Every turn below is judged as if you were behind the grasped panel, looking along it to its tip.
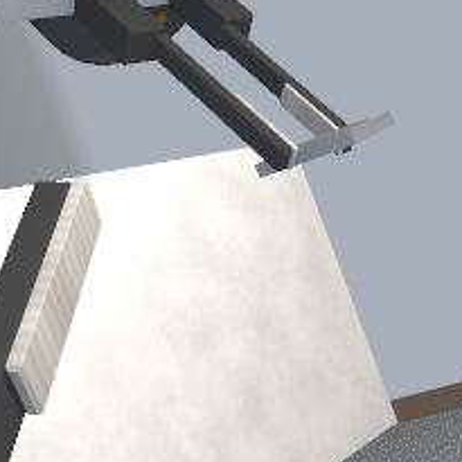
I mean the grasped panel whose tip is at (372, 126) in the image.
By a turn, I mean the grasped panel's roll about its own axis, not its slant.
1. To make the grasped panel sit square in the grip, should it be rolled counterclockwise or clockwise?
counterclockwise
